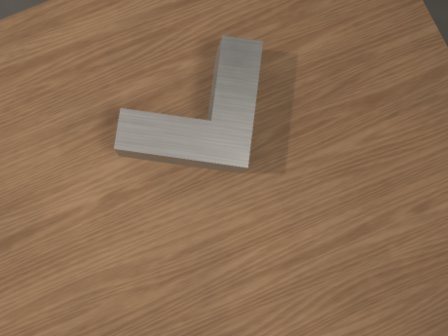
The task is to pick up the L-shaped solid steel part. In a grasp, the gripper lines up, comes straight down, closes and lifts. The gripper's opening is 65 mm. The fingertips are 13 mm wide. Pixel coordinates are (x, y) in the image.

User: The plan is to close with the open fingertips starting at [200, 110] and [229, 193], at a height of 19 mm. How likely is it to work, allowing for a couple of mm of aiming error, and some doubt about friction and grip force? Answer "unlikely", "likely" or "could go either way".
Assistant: could go either way
